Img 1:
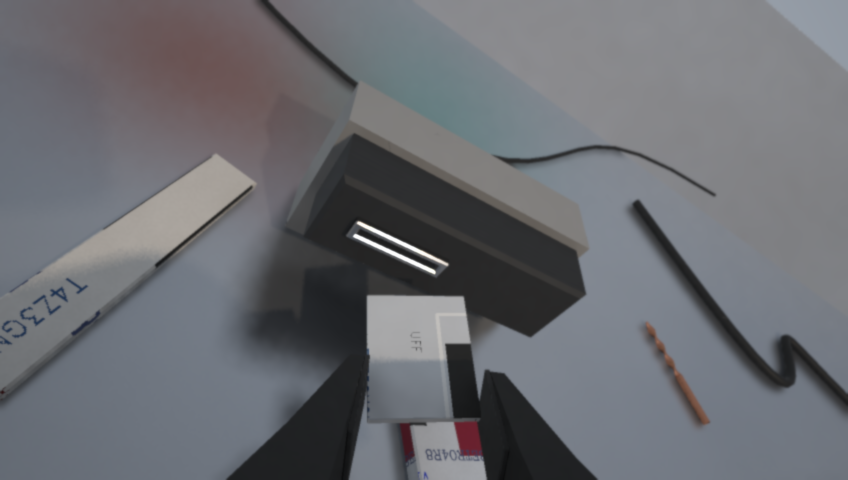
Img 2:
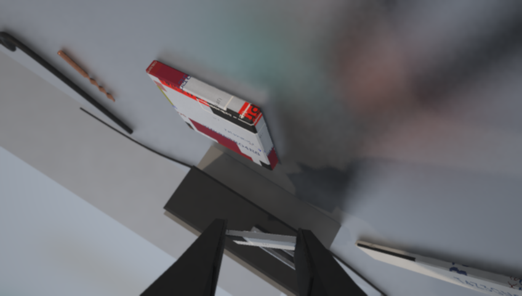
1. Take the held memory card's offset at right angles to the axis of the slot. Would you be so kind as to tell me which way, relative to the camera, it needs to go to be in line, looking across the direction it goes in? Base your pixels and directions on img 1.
Toward the camera
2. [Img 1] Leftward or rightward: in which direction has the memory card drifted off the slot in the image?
Rightward
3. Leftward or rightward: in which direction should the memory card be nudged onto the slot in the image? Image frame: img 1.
Leftward
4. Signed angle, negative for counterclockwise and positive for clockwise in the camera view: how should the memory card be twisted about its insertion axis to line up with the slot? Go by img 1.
25°
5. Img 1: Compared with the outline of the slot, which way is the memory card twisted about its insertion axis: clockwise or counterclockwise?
It's twisted counterclockwise.
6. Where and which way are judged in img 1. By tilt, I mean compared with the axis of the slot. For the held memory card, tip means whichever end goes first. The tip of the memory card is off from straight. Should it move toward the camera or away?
away
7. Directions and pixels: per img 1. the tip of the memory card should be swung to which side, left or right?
right
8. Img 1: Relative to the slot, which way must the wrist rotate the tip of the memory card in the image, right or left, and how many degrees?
Right, 7 degrees
